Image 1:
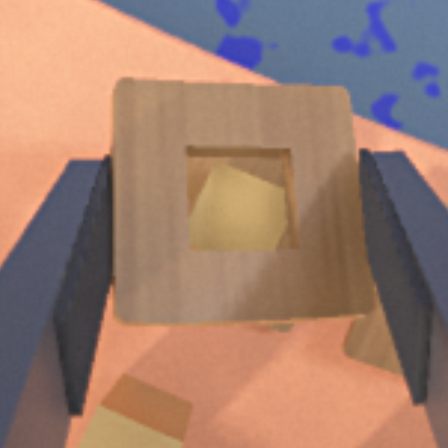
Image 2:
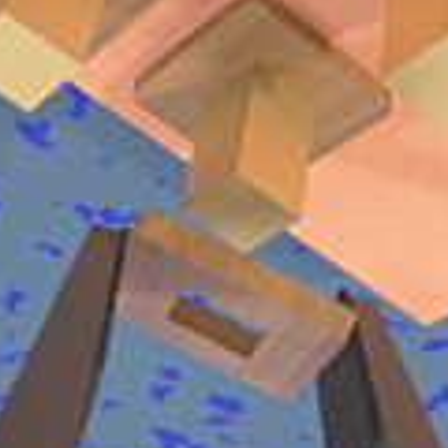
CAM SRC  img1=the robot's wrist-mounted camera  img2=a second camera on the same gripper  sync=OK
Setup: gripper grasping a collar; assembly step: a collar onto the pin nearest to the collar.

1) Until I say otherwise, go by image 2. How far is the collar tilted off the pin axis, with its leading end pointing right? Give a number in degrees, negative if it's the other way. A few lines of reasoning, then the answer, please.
Leading end at (229, 298)
10 mm back along its center line: (196, 363)
If it were straight, that would be at (217, 363)
The difference has a component of 21.4 px left
At about 8.03 px/mm, that's 21.4 / 8.03 = 2.7 mm
Its back end leans asin(2.7 / 10) = 16° that way, so its leading end points right
=> 16
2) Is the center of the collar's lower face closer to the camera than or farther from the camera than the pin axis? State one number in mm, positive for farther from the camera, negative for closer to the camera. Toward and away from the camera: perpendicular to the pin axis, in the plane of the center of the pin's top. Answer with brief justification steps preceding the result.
Leading end at (229, 298), pin at (240, 215)
Gap along the axis ≈ 12.7 mm
Pushed straight on, it lands at (241, 222)
Its miss has a component of 6.8 px farther from the camera
Scale that way ≈ 4.63 px/mm
Offset = 6.8 / 4.63 = 1.5 mm
=> 1.5
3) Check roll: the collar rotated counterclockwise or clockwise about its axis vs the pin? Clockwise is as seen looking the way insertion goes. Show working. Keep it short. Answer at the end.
Across its leading end, its midline runs from (130, 247) to (326, 348)
Matched to the pin, that would run from (146, 234) to (304, 356)
So it's rolled about 26° counterclockwise
=> counterclockwise
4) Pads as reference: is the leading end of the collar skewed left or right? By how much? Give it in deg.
Can't tell exactly from this view: somewhere between 6° left and 23° right. I'd look again from closer, or from another side.
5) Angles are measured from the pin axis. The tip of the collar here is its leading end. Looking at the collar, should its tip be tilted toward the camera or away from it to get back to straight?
away
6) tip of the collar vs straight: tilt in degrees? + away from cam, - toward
-11°
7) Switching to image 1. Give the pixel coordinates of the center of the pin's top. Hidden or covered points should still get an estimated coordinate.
(239, 218)
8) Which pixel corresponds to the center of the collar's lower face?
(234, 206)
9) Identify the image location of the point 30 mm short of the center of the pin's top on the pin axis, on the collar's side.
(239, 218)
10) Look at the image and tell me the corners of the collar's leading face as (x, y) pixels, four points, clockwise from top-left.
(110, 89), (337, 97), (364, 318), (112, 326)
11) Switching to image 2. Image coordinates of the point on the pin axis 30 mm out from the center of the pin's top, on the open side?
(207, 408)
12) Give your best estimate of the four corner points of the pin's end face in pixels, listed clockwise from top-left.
(179, 211), (237, 174), (302, 219), (244, 253)
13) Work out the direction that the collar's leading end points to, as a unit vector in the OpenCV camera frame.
[0.41, -0.78, 0.47]
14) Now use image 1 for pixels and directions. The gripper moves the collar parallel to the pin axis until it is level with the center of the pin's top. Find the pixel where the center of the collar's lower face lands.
(234, 207)
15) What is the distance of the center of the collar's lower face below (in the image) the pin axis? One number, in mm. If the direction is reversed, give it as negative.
-1.4
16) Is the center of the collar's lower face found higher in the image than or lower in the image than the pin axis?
higher
